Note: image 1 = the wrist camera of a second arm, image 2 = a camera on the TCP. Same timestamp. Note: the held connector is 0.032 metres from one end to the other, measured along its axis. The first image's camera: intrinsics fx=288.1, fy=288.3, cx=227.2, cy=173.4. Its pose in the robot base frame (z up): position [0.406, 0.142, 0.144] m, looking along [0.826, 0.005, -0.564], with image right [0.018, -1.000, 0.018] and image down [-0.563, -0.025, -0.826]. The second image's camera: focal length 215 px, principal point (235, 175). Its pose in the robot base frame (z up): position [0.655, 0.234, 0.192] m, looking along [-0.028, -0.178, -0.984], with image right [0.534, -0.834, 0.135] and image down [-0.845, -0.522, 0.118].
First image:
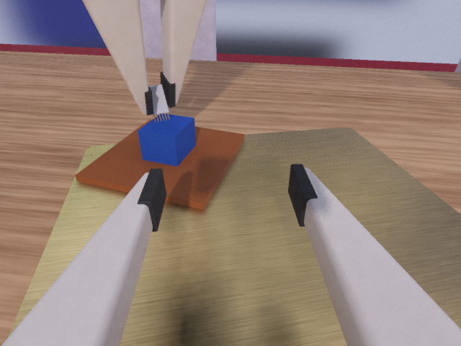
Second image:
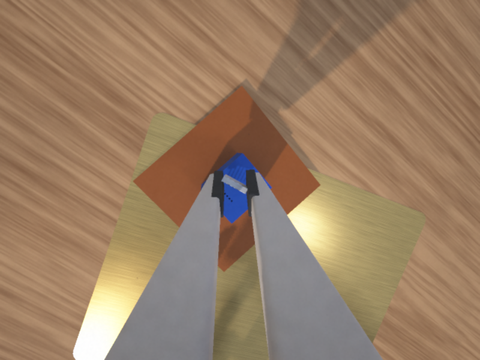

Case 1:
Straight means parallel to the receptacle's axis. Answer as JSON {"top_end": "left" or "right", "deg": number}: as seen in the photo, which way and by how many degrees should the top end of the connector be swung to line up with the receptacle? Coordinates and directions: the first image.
{"top_end": "right", "deg": 9}
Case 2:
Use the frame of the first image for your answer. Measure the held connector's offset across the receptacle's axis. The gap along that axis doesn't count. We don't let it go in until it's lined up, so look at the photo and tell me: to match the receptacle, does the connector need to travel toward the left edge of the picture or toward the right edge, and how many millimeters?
Toward the left edge, 2.8 mm
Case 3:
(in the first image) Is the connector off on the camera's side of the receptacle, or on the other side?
the other side
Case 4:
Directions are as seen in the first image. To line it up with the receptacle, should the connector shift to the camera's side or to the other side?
the camera's side
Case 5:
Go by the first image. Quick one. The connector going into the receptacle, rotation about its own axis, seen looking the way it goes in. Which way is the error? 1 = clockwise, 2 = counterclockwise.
2
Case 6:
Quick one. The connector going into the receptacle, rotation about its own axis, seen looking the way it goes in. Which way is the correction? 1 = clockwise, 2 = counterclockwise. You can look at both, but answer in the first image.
1
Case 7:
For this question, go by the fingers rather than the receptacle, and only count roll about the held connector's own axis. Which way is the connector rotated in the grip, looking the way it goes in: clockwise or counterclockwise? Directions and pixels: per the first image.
clockwise
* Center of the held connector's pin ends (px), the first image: (162, 120)
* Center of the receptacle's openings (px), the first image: (160, 127)
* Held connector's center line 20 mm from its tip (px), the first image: (156, 99)
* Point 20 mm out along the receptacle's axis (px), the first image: (157, 105)
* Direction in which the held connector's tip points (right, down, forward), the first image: [0.13, 0.82, 0.56]
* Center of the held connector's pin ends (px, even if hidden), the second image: (234, 181)
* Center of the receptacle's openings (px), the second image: (226, 194)
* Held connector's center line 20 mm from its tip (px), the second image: (234, 183)
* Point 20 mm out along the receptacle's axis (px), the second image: (228, 201)
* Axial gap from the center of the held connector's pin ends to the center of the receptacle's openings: 1.2 mm
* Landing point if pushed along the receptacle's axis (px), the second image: (234, 181)
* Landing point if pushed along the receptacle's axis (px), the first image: (162, 122)
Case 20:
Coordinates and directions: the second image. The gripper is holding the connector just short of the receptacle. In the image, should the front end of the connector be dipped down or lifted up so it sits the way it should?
up
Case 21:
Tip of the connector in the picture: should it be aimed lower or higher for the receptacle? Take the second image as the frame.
higher
